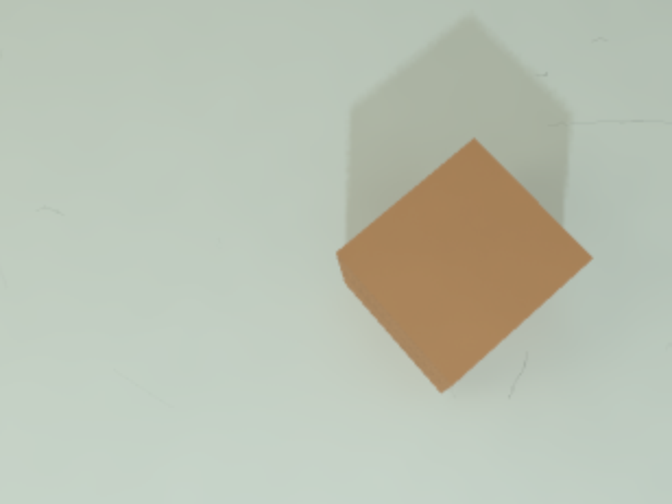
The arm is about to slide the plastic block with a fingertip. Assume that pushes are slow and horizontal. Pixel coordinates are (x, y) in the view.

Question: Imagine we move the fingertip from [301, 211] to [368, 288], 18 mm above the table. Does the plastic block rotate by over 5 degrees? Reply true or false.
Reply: true
